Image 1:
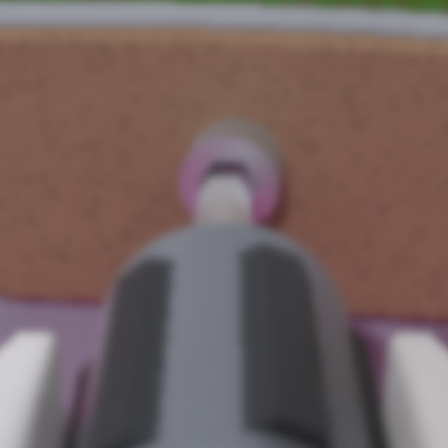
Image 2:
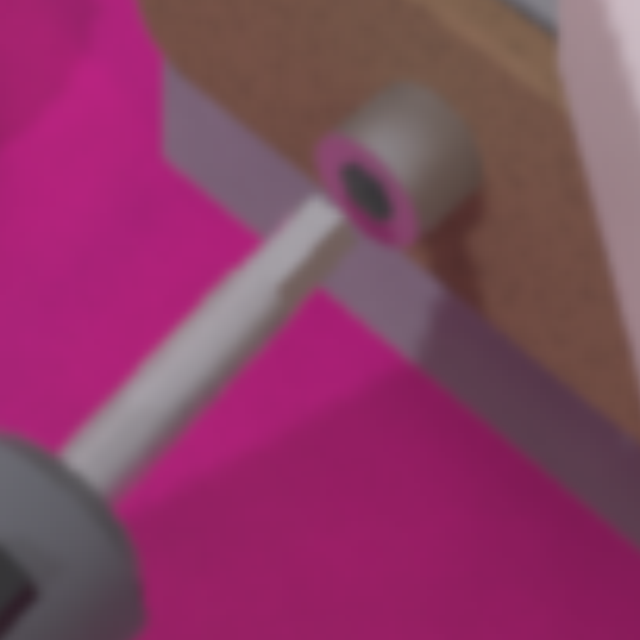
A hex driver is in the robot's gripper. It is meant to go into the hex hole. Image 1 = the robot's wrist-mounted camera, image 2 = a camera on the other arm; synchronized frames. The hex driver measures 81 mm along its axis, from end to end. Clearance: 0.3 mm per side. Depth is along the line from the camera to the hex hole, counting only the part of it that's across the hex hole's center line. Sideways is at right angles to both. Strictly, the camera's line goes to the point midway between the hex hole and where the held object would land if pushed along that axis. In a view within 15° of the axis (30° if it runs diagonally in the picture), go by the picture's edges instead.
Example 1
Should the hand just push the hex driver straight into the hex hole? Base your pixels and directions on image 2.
No. Tilt the hex driver's back end 6° up in the image and 2° away from the camera, pivoting on its tip. Then push it straight in.

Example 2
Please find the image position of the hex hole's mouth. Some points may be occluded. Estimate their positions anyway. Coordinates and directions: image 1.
x=228, y=185

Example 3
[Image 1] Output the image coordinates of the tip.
x=224, y=197

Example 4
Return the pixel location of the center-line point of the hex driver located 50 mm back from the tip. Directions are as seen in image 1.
x=224, y=397

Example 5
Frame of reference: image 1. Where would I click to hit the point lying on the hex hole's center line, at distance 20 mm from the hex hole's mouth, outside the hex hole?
x=206, y=244

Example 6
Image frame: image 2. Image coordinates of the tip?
x=330, y=221

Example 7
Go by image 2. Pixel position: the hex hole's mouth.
x=366, y=192

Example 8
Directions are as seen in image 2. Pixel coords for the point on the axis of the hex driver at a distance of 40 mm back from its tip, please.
x=25, y=546

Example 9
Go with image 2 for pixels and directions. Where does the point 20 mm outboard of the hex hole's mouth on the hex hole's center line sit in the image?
x=201, y=327

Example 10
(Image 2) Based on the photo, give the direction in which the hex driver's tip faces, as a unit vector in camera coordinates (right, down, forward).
[0.63, -0.60, 0.49]

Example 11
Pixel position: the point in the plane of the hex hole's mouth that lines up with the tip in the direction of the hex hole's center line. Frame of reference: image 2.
x=366, y=192

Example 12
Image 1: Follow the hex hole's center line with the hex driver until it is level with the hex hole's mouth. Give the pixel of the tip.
x=228, y=185
